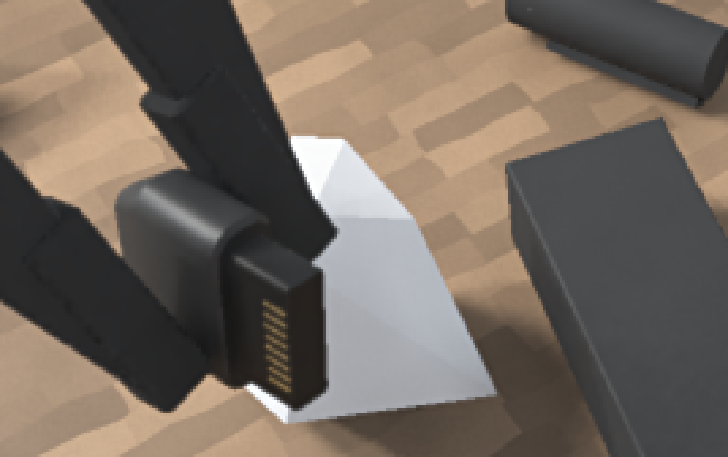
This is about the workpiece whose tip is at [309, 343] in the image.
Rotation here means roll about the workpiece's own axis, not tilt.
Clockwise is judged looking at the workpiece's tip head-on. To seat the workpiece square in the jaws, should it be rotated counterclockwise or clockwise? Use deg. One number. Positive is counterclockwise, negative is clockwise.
22

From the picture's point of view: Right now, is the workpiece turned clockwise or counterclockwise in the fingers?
clockwise

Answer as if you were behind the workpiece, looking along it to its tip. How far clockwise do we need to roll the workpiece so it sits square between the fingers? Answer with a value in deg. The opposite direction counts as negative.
22

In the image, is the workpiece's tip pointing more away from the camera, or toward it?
toward
